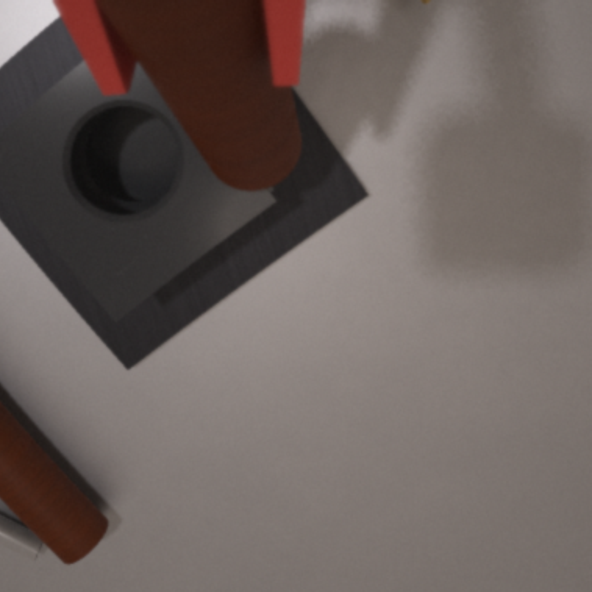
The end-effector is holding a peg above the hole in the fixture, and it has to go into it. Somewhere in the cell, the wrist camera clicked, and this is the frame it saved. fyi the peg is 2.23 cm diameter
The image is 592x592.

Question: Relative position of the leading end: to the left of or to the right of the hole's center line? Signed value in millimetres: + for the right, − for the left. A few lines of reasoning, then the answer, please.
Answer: Leading end at (253, 144), hole at (122, 161)
Gap along the axis ≈ 5.8 mm
Pushed straight in, it lands at (252, 142)
Its miss has a component of 131.7 px to the right
Scale that way ≈ 4.2 px/mm
Offset = 131.7 / 4.2 = 31.4 mm
Answer: +31.4
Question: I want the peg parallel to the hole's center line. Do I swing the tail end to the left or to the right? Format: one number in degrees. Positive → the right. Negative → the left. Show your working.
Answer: Leading end at (253, 144)
50 mm back along its center line: (214, 52)
If it were straight, that would be at (255, 175)
The difference has a component of 38.1 px to the left
At about 6.17 px/mm, that's 38.1 / 6.17 = 6.2 mm
Its tail end leans asin(6.2 / 50) = 7° that way, so its leading end points to the right
Answer: +7
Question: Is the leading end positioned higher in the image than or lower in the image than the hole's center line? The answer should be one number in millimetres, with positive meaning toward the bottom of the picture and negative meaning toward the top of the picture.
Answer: -2.9
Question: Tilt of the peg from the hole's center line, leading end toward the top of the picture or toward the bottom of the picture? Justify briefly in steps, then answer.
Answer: Leading end at (253, 144)
50 mm back along its center line: (214, 52)
If it were straight, that would be at (255, 175)
The difference has a component of 122.7 px toward the top of the picture
At about 6.05 px/mm, that's 122.7 / 6.05 = 20.3 mm
Its tail end leans asin(20.3 / 50) = 24° that way, so its leading end points toward the bottom of the picture
Answer: Down
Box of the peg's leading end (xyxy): [205, 100, 301, 191]
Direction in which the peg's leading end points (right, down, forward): [0.00, 0.01, 1.00]
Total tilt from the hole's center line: 25°
